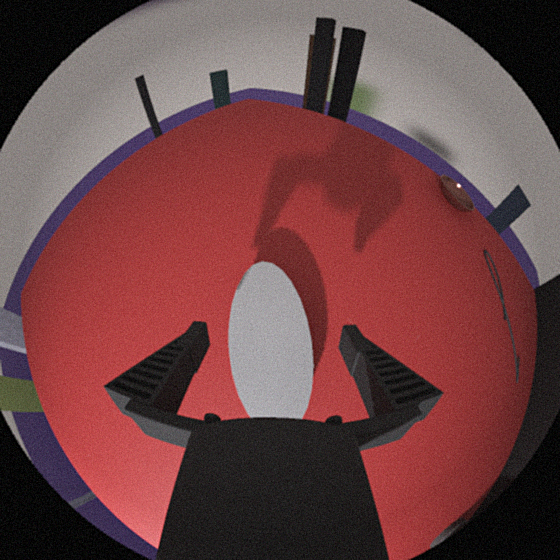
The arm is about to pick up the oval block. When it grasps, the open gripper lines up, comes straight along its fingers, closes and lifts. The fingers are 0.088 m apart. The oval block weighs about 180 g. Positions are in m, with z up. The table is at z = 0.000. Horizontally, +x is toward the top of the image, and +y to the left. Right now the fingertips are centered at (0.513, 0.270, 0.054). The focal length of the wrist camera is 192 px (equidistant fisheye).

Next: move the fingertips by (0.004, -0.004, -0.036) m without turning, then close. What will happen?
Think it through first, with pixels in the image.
Open fingertips: (227, 335) and (330, 337)
Their height above the table: 0.018 m
Way in: clear.
The fingers overlap it by 0.018 m from their tips.
Width at the pads: 0.066 m
Once gripped, the pads press on it head-on.
Weight: about 180 g
Center of mass: (270, 347)
The pads can hold that.
Answer: It's held firmly, and lifts cleanly.

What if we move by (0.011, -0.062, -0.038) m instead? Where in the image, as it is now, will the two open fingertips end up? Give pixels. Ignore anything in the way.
(295, 328) and (385, 325)

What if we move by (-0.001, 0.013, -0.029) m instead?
(205, 337) and (312, 342)

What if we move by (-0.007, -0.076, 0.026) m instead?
(334, 344) and (445, 330)

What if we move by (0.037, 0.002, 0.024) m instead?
(200, 268) and (343, 271)

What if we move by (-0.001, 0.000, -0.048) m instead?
(225, 341) and (323, 343)

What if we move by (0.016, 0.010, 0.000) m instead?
(197, 310) and (324, 314)

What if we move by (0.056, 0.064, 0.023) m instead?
(136, 247) and (244, 244)

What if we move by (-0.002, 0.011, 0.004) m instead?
(192, 334) and (326, 339)
